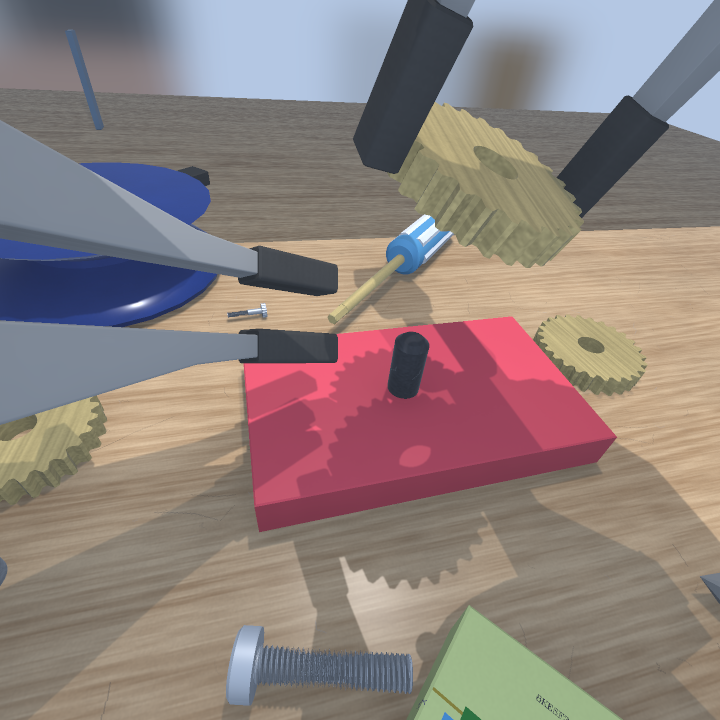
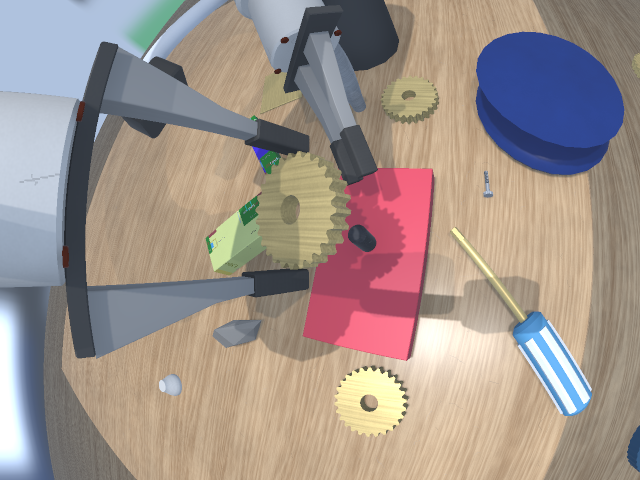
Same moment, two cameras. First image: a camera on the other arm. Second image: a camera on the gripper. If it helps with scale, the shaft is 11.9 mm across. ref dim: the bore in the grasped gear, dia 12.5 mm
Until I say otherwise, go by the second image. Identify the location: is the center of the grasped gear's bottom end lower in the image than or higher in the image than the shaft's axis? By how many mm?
Lower, 4.0 mm

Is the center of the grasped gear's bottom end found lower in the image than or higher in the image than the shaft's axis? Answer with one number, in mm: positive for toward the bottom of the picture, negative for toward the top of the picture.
+4.0

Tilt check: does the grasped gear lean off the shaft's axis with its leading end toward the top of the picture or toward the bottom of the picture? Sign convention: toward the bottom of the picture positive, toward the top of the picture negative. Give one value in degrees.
-12

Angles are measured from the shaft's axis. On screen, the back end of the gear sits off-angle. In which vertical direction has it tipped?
Down

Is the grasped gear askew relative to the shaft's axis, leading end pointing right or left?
Right

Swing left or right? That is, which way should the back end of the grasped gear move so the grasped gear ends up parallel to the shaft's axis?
Right
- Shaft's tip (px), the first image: (413, 338)
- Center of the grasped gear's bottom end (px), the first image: (472, 195)
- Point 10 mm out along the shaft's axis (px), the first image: (418, 314)
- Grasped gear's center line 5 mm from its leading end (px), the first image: (485, 178)
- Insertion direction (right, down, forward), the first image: [-0.08, 0.74, 0.67]
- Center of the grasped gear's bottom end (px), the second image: (305, 211)
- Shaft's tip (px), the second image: (356, 233)
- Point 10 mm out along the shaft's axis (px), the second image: (350, 228)
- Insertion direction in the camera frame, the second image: [0.42, 0.25, 0.87]
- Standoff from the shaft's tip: 50.2 mm
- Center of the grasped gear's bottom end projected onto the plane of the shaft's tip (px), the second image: (346, 240)
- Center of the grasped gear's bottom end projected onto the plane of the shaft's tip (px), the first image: (433, 347)
